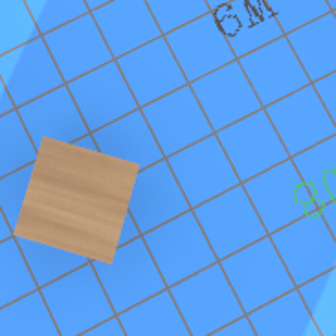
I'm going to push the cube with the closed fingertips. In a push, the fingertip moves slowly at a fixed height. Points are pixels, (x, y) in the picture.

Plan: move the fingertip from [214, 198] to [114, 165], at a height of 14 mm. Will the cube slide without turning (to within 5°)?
No
